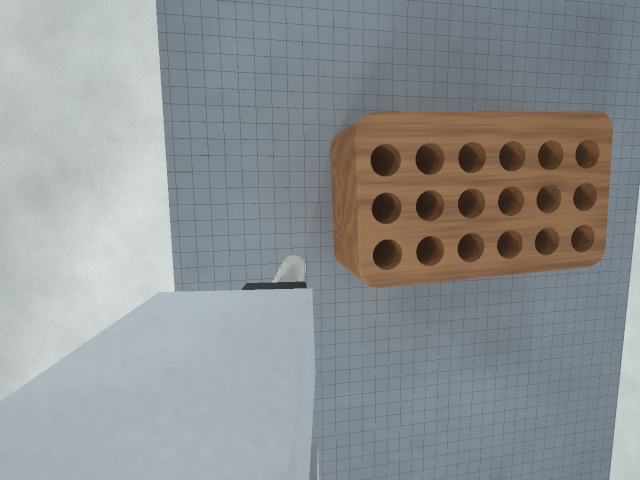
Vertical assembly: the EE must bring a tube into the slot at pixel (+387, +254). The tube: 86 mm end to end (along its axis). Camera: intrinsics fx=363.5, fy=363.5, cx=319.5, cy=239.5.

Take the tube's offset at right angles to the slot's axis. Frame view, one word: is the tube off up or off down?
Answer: down
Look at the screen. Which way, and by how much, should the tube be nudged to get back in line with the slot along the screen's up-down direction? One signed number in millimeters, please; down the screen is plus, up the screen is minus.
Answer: -3.3 mm
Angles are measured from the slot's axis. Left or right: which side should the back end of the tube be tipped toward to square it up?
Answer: Right
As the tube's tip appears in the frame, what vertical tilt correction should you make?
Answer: Tip tilted down
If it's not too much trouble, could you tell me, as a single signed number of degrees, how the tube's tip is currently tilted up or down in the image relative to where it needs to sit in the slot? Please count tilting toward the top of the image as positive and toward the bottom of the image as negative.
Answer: +2°
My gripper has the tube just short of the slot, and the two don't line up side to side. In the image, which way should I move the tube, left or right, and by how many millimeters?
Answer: Right, 44.6 mm
